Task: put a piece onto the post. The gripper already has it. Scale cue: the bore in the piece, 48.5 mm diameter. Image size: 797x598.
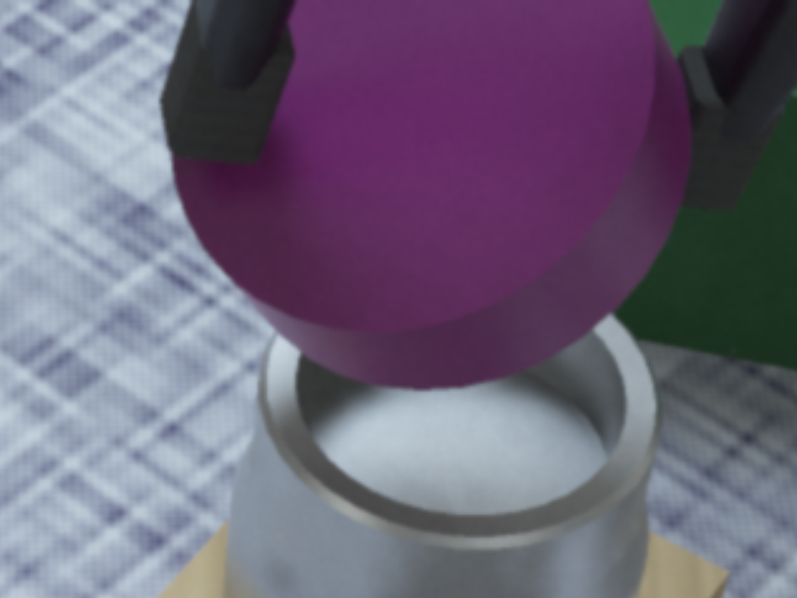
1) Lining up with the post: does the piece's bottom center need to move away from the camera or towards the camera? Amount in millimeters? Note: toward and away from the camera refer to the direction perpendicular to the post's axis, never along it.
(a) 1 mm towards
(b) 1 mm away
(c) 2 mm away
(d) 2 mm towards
a

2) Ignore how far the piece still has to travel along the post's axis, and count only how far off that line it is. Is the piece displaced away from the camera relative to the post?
Yes

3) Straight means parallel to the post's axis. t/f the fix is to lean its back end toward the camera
false

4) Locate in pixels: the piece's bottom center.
x=451, y=164

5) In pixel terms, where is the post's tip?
x=460, y=389

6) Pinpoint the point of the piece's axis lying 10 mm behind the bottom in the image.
x=426, y=127

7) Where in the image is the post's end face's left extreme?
x=269, y=361

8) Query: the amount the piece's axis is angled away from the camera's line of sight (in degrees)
29

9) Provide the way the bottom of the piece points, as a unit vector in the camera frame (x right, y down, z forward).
[0.39, 0.28, 0.88]

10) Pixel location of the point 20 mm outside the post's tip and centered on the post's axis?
x=480, y=269

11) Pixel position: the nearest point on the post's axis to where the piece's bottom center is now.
x=496, y=175

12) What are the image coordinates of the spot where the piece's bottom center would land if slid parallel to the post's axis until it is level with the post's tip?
x=419, y=379

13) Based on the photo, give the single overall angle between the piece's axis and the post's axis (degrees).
31
